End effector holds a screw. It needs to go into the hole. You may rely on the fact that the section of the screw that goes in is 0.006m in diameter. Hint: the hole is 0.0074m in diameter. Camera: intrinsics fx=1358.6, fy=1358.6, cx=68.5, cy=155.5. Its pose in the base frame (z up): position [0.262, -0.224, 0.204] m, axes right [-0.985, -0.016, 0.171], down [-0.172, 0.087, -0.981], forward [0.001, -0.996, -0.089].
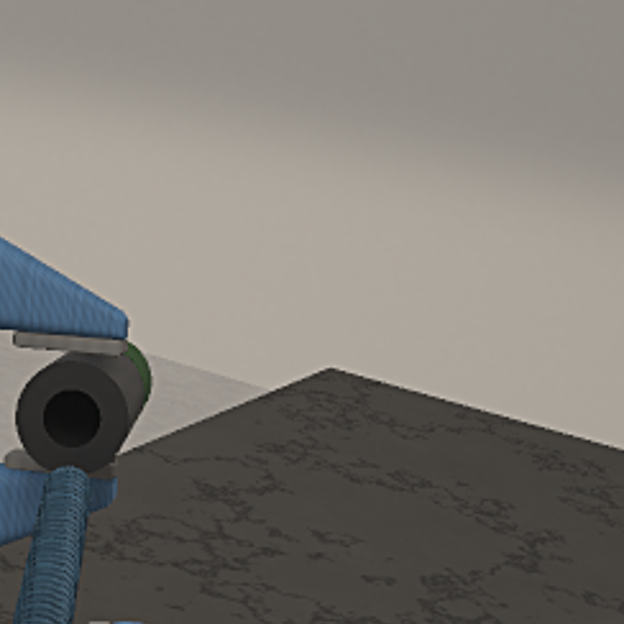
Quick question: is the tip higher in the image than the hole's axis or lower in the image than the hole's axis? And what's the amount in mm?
Lower, 7.1 mm

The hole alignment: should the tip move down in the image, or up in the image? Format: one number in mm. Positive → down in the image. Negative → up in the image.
-7.1

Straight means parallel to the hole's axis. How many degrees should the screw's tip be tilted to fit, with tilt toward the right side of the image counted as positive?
2°

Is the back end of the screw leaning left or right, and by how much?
Right, 2°

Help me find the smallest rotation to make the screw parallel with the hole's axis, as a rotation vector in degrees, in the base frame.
[16, -1, -5]

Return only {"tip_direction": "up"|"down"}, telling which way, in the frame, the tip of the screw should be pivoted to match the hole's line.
{"tip_direction": "down"}

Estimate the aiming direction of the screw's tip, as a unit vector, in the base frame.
[-0.05, -0.99, 0.15]

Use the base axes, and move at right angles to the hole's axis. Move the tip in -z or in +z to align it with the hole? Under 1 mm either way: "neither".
+z

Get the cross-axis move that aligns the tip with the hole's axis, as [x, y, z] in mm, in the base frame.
[1.9, -1.1, 6.8]

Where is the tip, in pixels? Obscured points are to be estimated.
(68, 487)

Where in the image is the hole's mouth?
(71, 418)

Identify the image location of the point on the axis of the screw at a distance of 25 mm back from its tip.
(47, 599)

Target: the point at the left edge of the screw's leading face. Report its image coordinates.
(44, 487)

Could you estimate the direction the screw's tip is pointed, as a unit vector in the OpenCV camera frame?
[0.09, -0.22, 0.97]

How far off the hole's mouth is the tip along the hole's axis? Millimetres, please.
Hard to tell when looking along the axis: roughly 0 to 17 mm. A look from the side would help.

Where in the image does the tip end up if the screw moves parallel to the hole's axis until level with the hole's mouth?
(76, 475)

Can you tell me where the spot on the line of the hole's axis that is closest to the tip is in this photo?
(63, 427)

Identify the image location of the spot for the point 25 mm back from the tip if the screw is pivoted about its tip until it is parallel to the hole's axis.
(37, 532)
